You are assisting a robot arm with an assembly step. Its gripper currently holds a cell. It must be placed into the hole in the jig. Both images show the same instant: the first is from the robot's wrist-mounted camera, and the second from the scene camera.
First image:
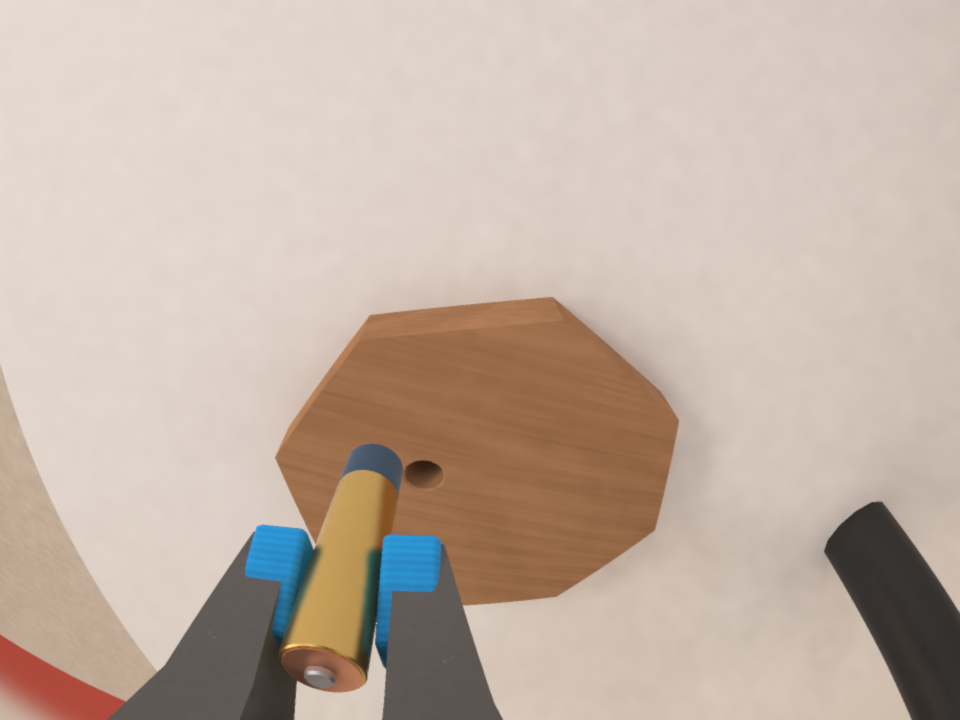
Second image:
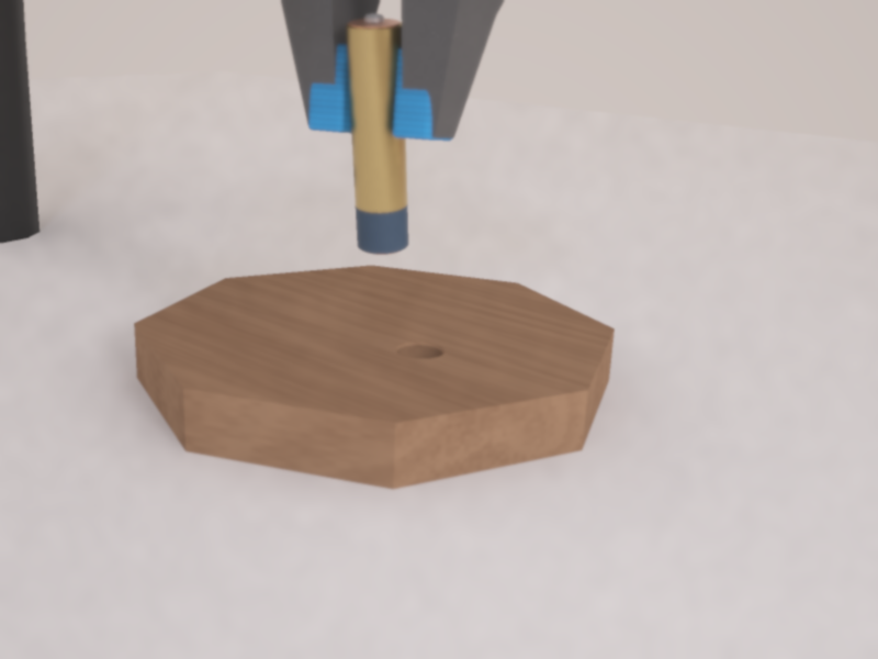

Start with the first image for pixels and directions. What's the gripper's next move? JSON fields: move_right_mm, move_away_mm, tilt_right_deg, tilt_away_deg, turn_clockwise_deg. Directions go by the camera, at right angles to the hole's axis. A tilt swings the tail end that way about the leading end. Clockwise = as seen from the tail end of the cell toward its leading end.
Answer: {"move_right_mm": 11.2, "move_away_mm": 32.9, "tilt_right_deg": 2, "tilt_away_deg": 9, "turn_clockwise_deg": 0}
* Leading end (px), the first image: (375, 466)
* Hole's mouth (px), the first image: (424, 476)
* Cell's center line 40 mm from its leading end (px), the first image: (327, 645)
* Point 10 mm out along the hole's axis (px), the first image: (422, 501)
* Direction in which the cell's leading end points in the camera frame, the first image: [-0.04, -0.34, 0.94]
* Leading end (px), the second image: (383, 245)
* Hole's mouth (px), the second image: (420, 350)
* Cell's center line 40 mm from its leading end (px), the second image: (375, 44)
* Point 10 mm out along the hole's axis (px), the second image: (421, 311)
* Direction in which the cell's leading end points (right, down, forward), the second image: [0.01, 0.89, 0.45]
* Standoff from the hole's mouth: 34 mm
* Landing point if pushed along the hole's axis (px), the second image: (378, 400)
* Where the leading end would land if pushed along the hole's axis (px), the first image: (395, 372)
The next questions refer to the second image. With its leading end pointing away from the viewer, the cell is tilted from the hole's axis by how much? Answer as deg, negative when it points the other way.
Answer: +8
